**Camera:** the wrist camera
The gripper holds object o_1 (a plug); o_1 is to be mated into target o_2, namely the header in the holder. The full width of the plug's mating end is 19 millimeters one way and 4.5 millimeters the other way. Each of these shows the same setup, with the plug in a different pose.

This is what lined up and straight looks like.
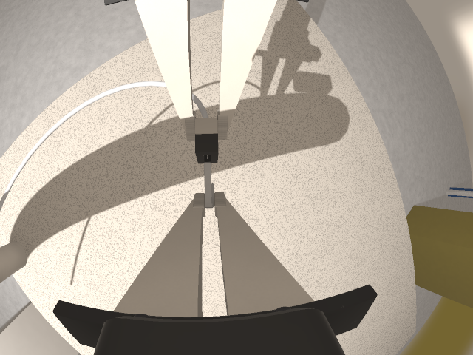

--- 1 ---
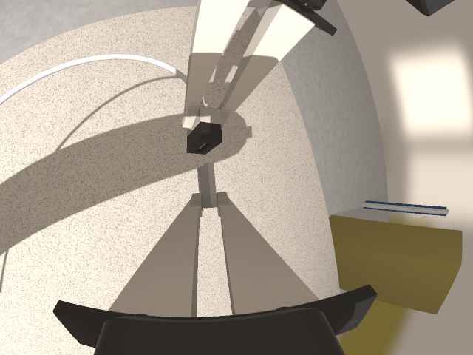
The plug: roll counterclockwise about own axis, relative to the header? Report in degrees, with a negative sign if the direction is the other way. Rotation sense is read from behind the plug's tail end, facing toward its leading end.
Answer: -3
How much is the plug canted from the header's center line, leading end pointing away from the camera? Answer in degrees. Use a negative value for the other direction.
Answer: -3
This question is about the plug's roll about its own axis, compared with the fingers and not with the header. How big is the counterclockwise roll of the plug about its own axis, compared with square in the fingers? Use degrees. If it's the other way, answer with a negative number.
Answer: -26
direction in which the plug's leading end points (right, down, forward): [-0.10, -0.99, 0.11]

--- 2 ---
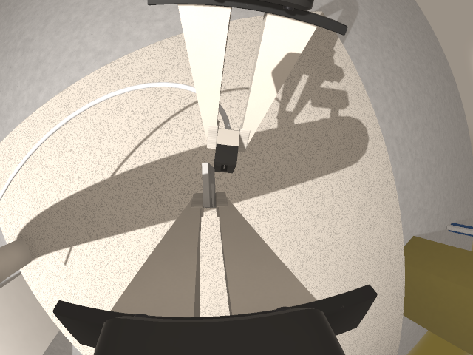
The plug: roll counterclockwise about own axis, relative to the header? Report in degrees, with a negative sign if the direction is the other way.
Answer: +13
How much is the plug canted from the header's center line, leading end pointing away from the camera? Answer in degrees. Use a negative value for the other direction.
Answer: 0
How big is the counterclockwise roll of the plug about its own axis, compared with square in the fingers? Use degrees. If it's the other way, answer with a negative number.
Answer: +13
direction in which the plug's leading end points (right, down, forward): [-0.06, -0.98, 0.17]

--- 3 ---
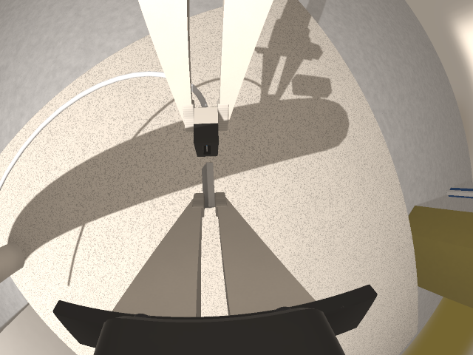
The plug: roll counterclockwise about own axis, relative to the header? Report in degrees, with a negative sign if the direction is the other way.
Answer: -13
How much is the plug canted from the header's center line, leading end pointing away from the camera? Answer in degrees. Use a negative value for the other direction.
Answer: 0
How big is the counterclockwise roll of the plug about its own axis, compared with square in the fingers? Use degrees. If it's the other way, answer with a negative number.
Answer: -13
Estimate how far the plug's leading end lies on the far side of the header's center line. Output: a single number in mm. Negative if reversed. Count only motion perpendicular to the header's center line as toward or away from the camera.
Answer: +10.3
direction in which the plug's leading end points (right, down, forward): [-0.07, -0.98, 0.18]

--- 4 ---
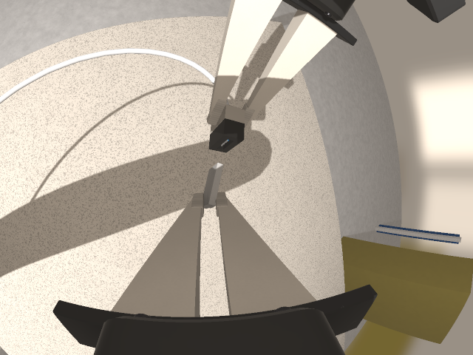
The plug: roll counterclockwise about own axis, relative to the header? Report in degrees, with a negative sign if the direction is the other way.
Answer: +1
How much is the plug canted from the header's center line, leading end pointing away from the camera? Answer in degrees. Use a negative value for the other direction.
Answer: +5
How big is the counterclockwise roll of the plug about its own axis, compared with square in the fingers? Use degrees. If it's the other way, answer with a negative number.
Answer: -20
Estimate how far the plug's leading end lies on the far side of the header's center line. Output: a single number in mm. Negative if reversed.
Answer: +3.5
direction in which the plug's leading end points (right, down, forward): [0.17, -0.93, 0.33]

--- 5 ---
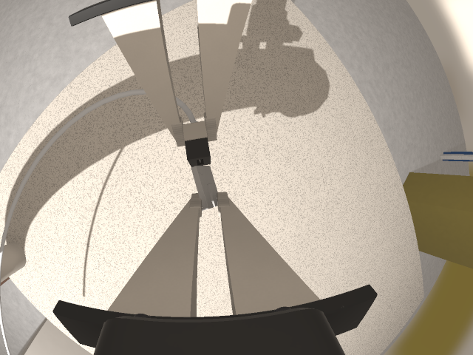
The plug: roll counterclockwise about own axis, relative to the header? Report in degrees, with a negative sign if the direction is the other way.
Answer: +31
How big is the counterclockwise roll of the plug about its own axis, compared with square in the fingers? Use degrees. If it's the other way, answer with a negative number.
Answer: +31
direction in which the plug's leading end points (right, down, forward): [-0.29, -0.95, 0.08]

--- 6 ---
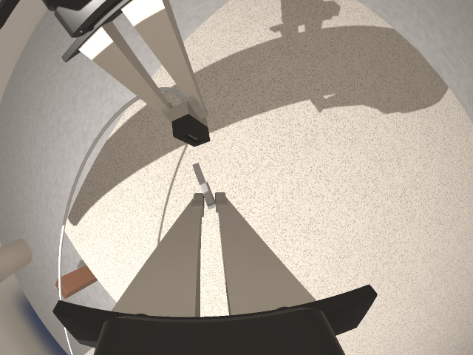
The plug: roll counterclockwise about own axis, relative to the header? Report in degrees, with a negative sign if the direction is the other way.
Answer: -27
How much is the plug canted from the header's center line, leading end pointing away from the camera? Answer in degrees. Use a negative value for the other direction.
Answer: +5
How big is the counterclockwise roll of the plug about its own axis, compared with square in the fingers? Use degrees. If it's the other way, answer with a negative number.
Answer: +1
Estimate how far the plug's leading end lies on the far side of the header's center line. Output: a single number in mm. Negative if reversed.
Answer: -1.7
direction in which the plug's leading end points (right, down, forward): [-0.38, -0.89, 0.24]

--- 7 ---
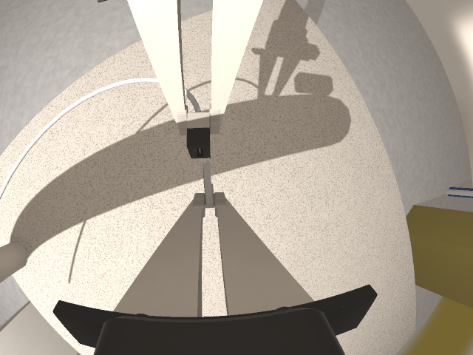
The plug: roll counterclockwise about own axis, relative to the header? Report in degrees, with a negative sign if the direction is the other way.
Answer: -3
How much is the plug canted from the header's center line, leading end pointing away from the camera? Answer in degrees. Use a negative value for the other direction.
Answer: -3
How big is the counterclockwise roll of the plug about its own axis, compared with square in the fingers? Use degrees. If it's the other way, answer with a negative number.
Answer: -3
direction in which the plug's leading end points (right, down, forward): [-0.09, -0.99, 0.12]
